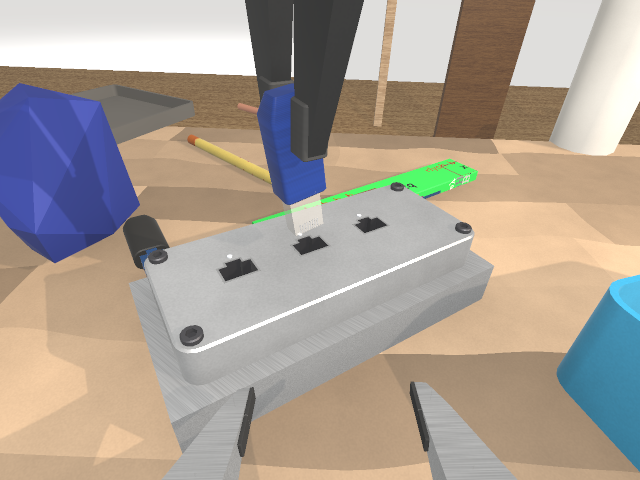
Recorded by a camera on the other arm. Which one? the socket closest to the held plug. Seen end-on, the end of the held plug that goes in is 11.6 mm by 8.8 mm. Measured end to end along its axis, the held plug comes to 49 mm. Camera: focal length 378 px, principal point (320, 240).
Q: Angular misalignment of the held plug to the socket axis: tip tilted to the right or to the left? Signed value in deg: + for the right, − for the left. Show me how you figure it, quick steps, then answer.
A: Tip at (305, 225)
30 mm back along its center line: (293, 151)
If it were straight, that would be at (306, 147)
The difference has a component of 12.4 px to the left
At about 3.15 px/mm, that's 12.4 / 3.15 = 3.9 mm
Its rear end leans asin(3.9 / 30) = 7° that way, so its tip points to the right
Answer: 7

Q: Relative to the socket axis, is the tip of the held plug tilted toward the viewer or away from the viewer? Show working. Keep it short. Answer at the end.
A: If it were straight, the held plug would be seen about 56° from end-on
It's seen about 53° from end-on
Its rear end leans 56 - 53 = 3° toward the viewer, so its tip points away from the viewer
Answer: away

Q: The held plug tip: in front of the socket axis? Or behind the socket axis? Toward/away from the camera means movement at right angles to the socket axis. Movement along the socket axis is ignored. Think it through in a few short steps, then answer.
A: Tip at (305, 225), socket at (310, 245)
Gap along the axis ≈ 12.4 mm
Pushed straight in, it lands at (305, 252)
Its miss has a component of 7.2 px toward the viewer
Scale that way ≈ 1.54 px/mm
Offset = 7.2 / 1.54 = 4.7 mm
Answer: in front
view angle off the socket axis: 54°
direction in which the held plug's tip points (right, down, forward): [0.10, 0.76, 0.64]
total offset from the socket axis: 5.1 mm
